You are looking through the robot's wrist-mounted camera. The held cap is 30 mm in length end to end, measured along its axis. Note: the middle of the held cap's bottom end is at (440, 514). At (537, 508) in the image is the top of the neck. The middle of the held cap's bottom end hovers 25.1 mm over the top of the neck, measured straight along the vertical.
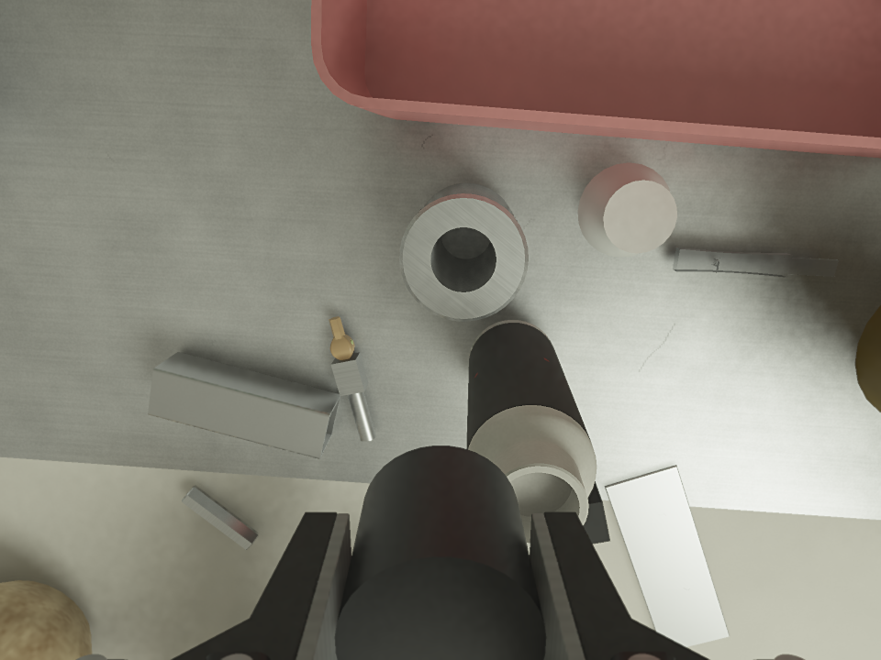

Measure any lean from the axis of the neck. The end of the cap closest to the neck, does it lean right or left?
It leans left.

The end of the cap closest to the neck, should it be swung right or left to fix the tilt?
It should be swung right.

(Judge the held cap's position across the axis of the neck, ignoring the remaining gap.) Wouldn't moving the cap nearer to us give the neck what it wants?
No

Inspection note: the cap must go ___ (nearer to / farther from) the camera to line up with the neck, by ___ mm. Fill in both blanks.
Farther from, 16.7 mm

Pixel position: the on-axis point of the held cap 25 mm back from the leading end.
(440, 619)

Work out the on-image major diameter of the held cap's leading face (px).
155 px

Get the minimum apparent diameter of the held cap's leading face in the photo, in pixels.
133 px

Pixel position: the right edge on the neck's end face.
(586, 507)

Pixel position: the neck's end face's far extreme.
(539, 549)

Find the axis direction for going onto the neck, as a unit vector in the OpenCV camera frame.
[0.06, -0.30, 0.95]

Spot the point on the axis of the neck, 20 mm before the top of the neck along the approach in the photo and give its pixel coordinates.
(548, 568)

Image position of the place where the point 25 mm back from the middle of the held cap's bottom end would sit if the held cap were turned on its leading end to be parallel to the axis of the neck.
(430, 619)

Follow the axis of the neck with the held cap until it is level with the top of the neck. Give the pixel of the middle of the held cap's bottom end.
(446, 447)
